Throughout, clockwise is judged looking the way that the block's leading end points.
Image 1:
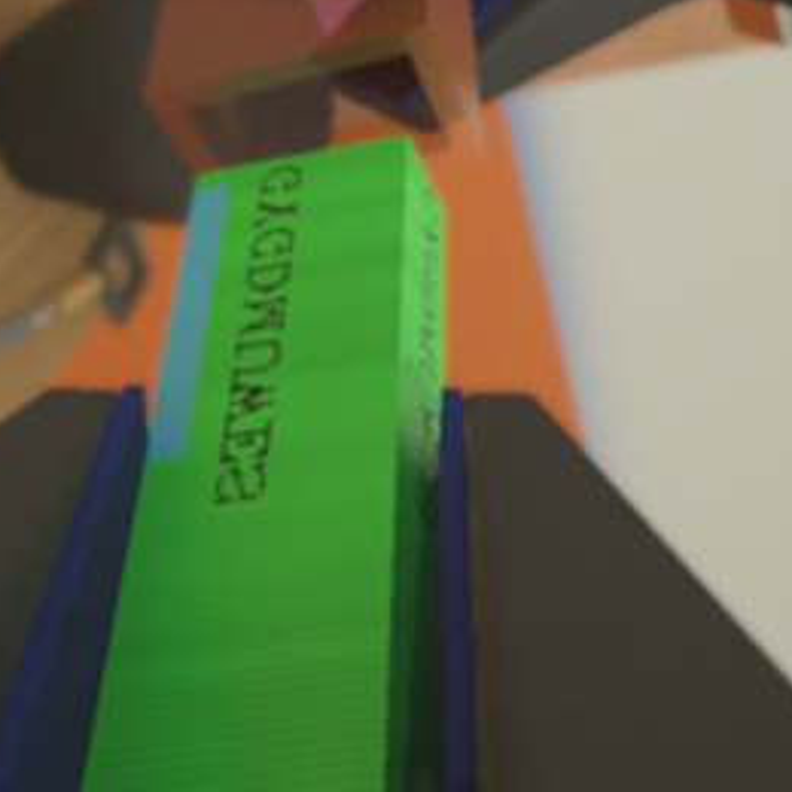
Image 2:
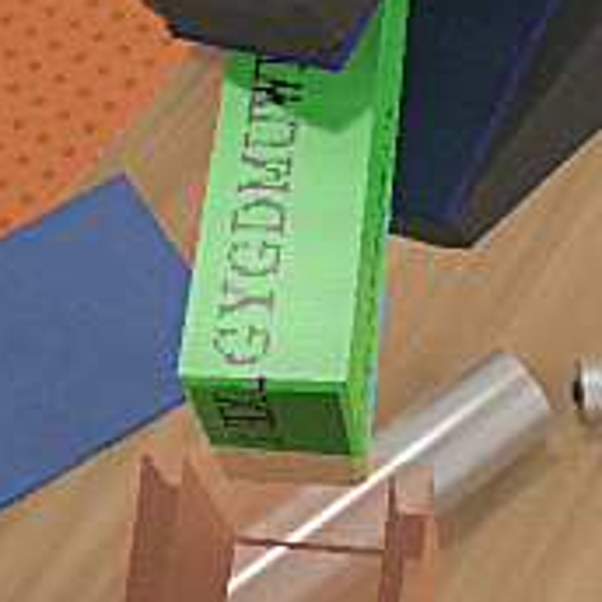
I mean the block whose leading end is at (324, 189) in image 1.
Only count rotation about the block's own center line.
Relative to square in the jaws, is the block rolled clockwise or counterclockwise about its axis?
Counterclockwise
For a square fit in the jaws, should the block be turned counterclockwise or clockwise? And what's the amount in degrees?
Clockwise, 19 degrees
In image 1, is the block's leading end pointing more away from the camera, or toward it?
Away
